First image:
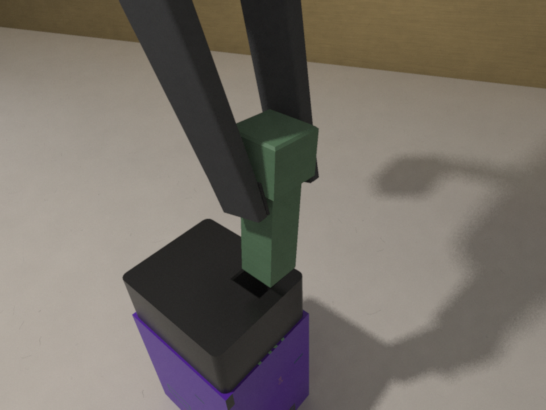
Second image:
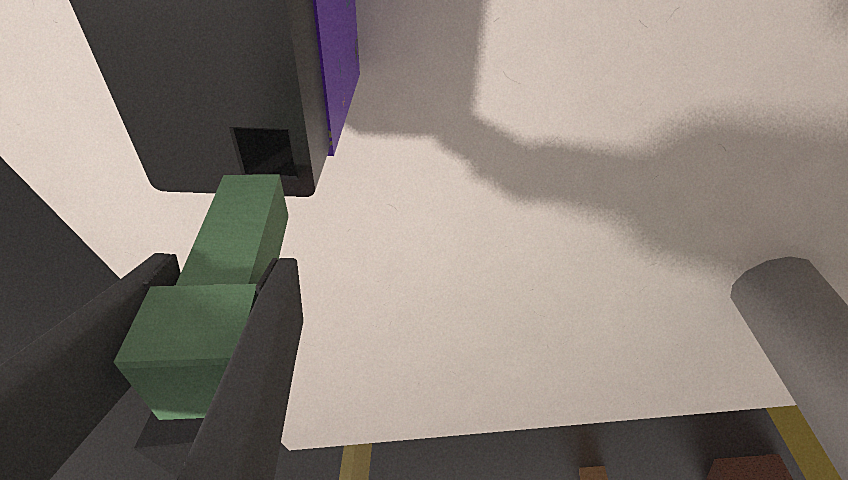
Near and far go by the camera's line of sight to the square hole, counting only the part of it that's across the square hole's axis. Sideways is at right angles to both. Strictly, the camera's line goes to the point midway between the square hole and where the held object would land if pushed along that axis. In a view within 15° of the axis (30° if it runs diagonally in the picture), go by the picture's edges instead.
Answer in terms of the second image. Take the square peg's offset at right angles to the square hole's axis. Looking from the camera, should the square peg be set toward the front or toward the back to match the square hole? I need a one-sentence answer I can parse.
It should be set toward the front.
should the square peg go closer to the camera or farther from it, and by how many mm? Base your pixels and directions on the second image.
closer to the camera, 8.1 mm
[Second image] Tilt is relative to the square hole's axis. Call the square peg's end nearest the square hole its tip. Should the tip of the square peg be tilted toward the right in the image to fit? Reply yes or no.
yes
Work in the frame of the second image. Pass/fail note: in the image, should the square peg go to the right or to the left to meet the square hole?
To the left
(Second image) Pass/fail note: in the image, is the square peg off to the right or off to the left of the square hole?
Off to the right
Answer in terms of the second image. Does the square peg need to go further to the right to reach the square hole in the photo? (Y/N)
N
